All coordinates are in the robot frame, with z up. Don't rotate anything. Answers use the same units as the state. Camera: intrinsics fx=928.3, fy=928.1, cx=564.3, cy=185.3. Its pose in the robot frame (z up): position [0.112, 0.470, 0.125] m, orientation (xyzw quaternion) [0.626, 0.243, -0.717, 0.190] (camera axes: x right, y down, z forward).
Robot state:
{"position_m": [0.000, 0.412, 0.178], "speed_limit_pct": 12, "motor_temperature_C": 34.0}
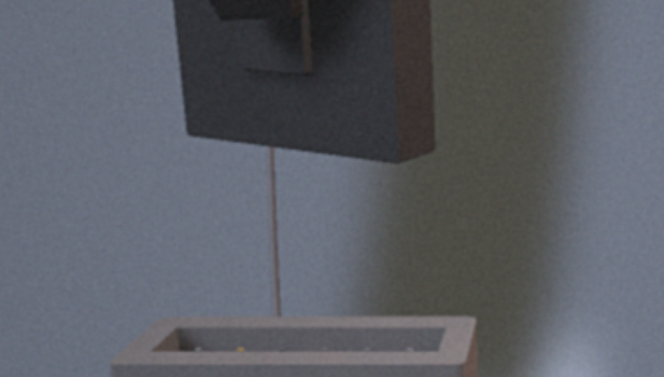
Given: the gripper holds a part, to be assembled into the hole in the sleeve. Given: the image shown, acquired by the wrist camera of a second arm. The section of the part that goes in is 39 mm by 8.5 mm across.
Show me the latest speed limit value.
12%

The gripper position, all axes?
[0.000, 0.412, 0.178]

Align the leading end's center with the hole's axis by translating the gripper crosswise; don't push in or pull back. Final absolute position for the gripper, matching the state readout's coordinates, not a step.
[0.008, 0.415, 0.177]
